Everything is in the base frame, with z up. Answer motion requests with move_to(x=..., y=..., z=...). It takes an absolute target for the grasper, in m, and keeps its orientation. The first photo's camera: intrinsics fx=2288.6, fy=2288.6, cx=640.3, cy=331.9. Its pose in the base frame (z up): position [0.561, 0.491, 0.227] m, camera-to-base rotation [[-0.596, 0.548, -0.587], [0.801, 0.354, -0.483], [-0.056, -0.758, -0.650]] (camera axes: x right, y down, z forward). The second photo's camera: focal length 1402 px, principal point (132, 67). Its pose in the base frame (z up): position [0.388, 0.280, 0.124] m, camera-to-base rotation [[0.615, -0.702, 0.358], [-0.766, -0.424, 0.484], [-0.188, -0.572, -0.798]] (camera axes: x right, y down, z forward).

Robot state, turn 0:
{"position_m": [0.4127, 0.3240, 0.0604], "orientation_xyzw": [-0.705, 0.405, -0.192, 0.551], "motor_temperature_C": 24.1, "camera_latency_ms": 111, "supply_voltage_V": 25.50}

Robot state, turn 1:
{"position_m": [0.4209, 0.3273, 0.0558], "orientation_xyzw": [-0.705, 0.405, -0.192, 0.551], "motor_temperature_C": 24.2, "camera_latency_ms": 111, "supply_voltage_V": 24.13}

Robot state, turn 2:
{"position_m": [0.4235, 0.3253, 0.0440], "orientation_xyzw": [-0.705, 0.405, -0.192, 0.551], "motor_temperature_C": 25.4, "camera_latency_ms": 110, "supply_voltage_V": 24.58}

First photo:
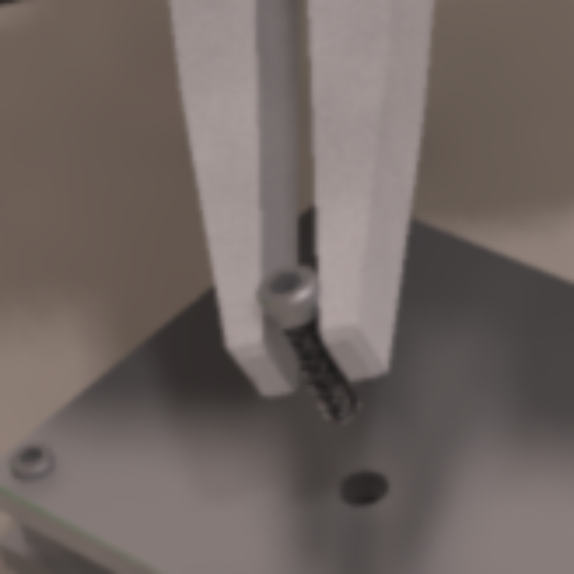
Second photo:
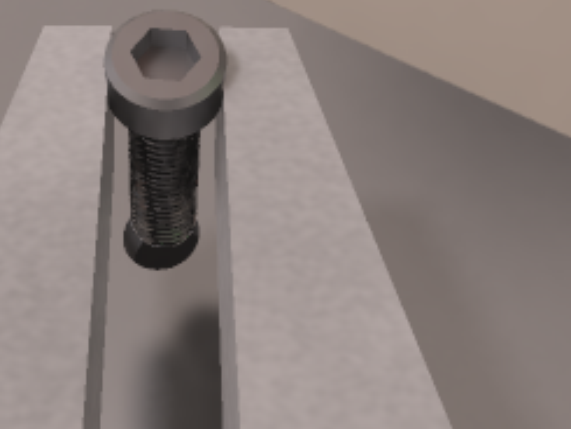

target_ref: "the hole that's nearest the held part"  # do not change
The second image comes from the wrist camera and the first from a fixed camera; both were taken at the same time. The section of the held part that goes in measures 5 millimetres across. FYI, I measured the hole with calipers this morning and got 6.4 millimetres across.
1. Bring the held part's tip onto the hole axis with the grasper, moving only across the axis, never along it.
move_to(x=0.4256, y=0.3293, z=0.0440)
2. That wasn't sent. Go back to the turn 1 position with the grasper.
move_to(x=0.4209, y=0.3273, z=0.0558)
